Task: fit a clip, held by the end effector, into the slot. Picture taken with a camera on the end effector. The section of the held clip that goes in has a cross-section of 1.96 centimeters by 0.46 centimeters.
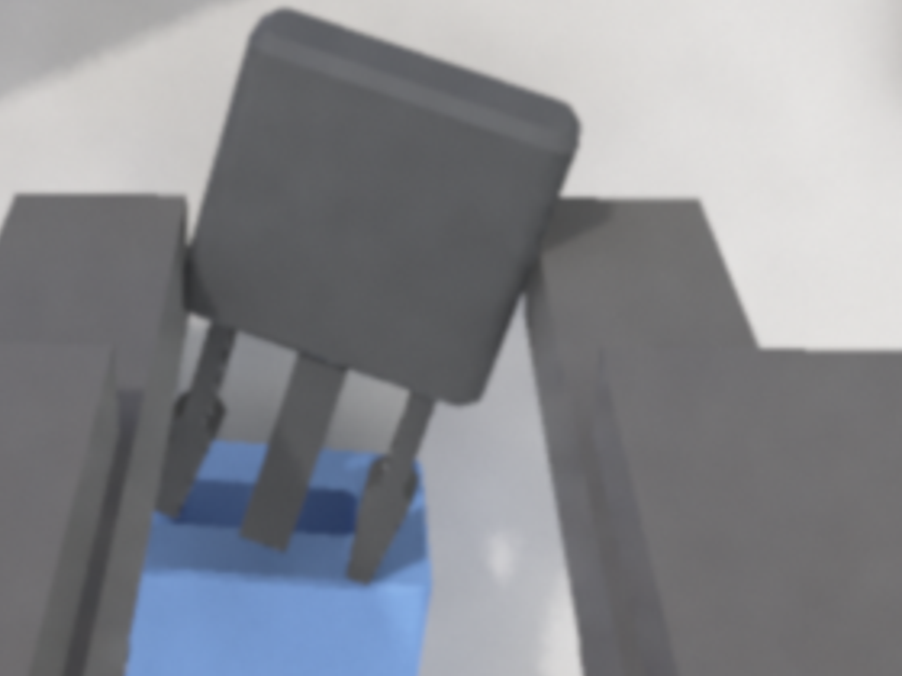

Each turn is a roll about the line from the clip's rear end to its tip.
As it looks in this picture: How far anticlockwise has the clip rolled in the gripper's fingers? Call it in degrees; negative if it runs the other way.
-10
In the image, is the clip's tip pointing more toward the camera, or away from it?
away
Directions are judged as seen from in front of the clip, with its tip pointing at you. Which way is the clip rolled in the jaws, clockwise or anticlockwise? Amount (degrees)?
anticlockwise, 10°
